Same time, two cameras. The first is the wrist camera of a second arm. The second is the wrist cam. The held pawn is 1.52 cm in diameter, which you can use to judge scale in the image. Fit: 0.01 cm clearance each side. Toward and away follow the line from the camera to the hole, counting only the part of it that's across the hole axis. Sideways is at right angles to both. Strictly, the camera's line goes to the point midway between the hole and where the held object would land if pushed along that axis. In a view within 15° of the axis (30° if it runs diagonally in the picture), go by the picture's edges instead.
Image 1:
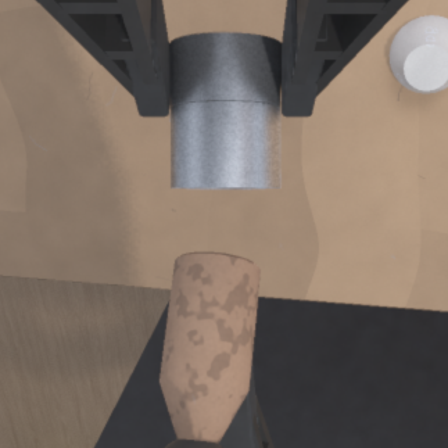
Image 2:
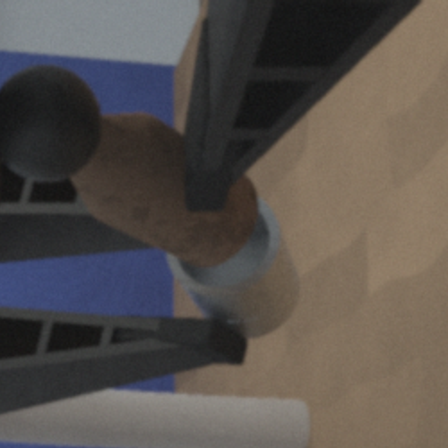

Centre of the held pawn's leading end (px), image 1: (217, 264)
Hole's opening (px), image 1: (225, 188)
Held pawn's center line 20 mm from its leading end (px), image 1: (205, 376)
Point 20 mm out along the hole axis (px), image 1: (225, 304)
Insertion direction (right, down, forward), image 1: [0.00, -0.99, -0.12]
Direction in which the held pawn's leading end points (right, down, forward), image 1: [0.10, -0.97, 0.24]
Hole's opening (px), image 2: (221, 241)
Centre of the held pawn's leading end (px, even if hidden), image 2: (216, 218)
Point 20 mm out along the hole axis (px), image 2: (192, 189)
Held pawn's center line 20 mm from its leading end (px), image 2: (132, 172)
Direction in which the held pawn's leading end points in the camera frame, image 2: [0.65, 0.16, 0.74]
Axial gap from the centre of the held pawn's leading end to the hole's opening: 13.2 mm
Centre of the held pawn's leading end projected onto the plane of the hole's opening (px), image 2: (233, 251)
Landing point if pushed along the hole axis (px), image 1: (217, 188)

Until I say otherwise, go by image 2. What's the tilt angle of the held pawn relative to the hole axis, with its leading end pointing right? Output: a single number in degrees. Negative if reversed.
20

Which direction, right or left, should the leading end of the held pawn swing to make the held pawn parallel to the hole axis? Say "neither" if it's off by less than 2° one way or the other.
Left

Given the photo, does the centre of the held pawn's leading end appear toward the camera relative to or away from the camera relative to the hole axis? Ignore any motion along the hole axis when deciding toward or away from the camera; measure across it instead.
Toward

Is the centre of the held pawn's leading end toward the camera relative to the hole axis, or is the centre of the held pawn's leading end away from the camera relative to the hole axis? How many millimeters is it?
2.5 mm toward

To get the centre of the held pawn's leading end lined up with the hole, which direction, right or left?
Left

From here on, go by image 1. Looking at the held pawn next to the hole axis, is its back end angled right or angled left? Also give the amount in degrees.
6° left

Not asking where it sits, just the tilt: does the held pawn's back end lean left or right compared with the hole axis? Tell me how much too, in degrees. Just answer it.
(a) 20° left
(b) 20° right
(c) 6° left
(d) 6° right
c
